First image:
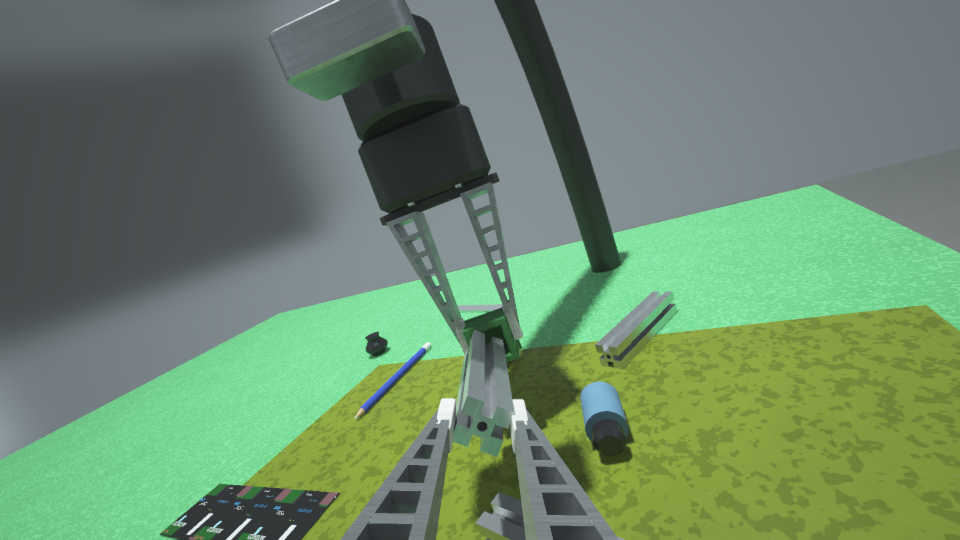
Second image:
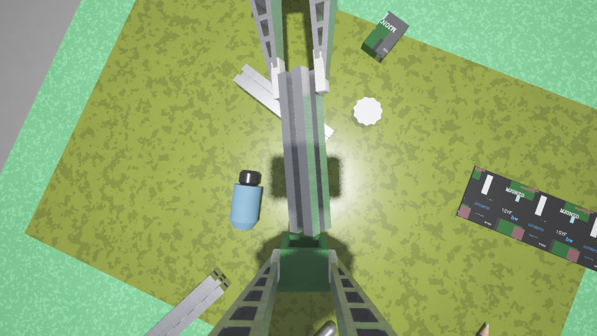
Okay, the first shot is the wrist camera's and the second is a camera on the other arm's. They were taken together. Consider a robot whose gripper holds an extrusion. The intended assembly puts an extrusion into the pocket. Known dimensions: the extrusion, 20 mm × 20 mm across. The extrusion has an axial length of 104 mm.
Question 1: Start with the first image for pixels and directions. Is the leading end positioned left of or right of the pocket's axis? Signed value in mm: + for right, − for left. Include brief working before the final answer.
Leading end at (483, 348), pocket at (491, 345)
Gap along the axis ≈ 8.4 mm
Pushed straight in, it lands at (484, 344)
Its miss has a component of 6.7 px left
Scale that way ≈ 1.47 px/mm
Offset = 6.7 / 1.47 = 4.6 mm
=> -4.6
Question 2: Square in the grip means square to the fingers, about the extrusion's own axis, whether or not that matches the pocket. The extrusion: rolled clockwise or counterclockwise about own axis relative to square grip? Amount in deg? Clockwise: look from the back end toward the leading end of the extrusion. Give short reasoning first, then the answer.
Across its leading end, its midline runs from (469, 343) to (497, 353)
Square in the fingers, that would run from (468, 348) to (498, 349)
So it's rolled about 19° clockwise
=> clockwise, 19°
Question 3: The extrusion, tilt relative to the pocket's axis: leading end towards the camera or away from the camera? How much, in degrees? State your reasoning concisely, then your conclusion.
Leading end at (483, 348)
50 mm back along its center line: (482, 377)
If it were straight, that would be at (475, 379)
The difference has a component of 4.2 px towards the camera
At about 1.78 px/mm, that's 4.2 / 1.78 = 2.4 mm
Its back end leans asin(2.4 / 50) = 3° that way, so its leading end points away from the camera
=> away, 3°
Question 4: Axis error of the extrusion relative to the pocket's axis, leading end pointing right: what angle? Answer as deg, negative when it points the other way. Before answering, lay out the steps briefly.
Leading end at (483, 348)
50 mm back along its center line: (482, 377)
If it were straight, that would be at (475, 379)
The difference has a component of 6.3 px right
At about 1.87 px/mm, that's 6.3 / 1.87 = 3.4 mm
Its back end leans asin(3.4 / 50) = 4° that way, so its leading end points left
=> -4
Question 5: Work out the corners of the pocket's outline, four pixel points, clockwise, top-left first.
(471, 335), (499, 326), (510, 354), (482, 363)
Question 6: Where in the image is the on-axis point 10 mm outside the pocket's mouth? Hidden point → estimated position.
(490, 349)
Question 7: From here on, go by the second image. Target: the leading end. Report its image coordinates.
(310, 229)
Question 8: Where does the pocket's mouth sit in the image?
(304, 240)
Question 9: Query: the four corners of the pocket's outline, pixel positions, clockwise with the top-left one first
(290, 235), (318, 235), (320, 247), (288, 246)
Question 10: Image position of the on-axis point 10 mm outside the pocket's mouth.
(304, 226)
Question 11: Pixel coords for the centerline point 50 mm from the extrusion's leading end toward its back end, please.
(305, 155)
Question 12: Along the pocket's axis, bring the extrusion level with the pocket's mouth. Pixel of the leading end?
(310, 241)
